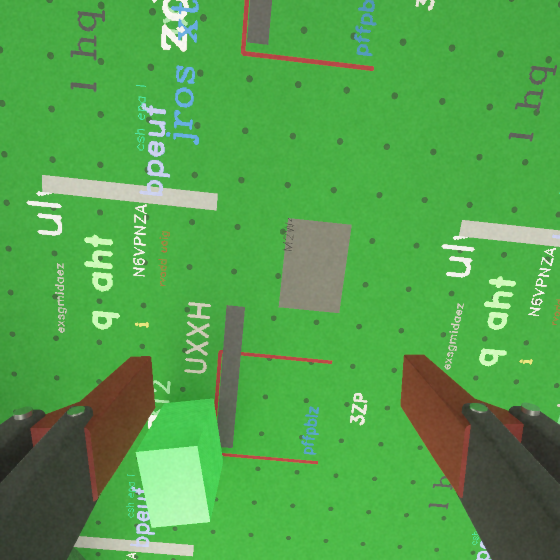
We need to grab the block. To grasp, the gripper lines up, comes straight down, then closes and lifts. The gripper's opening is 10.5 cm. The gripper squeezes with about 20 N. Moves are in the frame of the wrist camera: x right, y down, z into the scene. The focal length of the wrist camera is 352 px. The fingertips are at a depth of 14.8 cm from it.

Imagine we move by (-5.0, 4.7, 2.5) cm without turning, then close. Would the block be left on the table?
No.

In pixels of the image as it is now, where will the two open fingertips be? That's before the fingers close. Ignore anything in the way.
(69, 464) and (283, 462)
